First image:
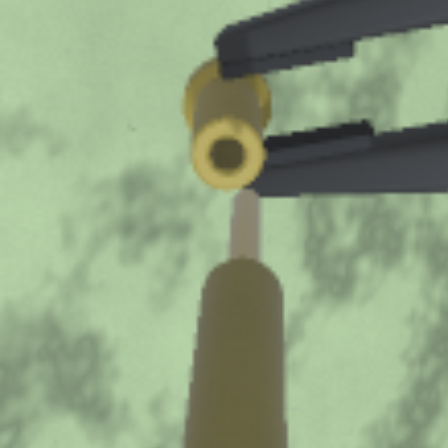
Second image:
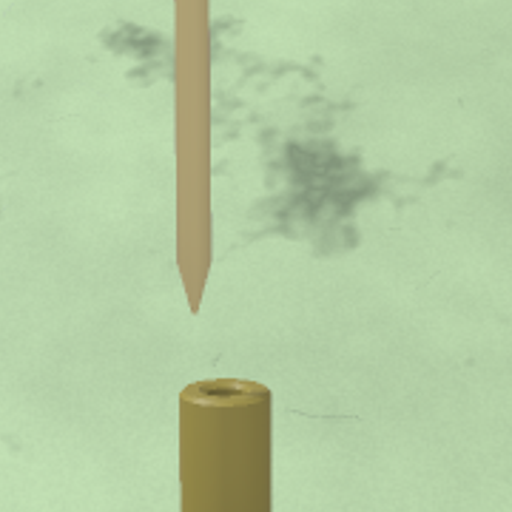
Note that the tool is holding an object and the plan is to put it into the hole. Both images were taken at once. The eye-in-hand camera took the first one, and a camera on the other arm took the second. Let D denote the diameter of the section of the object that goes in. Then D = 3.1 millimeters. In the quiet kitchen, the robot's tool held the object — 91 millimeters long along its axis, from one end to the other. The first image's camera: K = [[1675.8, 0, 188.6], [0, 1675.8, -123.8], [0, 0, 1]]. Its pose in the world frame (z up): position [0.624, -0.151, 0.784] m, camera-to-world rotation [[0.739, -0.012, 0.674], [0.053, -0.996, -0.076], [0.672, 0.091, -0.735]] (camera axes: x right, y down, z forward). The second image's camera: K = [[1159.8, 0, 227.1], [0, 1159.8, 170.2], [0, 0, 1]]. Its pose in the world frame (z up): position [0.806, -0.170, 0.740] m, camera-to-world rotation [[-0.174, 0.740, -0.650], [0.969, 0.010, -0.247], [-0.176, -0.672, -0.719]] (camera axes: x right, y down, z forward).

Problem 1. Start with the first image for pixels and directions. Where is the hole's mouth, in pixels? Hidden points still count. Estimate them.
[227, 155]
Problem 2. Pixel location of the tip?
[247, 191]
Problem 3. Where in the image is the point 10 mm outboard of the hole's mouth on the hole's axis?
[227, 177]
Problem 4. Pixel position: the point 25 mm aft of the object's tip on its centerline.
[243, 263]
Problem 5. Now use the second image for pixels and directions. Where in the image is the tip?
[194, 314]
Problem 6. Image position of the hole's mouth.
[225, 389]
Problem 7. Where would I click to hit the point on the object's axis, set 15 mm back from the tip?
[193, 143]
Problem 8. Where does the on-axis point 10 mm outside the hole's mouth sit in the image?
[224, 278]
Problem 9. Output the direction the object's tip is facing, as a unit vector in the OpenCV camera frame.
[0.01, 1.00, 0.05]
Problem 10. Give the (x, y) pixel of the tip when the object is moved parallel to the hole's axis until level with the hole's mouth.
[195, 394]
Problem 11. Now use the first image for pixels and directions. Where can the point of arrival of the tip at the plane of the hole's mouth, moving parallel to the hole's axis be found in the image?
[246, 175]
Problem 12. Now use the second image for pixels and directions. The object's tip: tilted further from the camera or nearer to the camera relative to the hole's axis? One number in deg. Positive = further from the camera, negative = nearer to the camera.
-1
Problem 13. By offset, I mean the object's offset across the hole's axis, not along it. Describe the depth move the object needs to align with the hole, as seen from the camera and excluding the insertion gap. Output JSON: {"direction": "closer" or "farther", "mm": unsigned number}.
{"direction": "farther", "mm": 2}
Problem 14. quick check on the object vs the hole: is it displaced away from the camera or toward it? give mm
toward the camera, 2 mm
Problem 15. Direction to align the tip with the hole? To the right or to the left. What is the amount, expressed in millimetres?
3 mm right
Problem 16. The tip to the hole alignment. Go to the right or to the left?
right
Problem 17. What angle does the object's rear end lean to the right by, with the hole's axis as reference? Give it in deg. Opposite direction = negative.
0
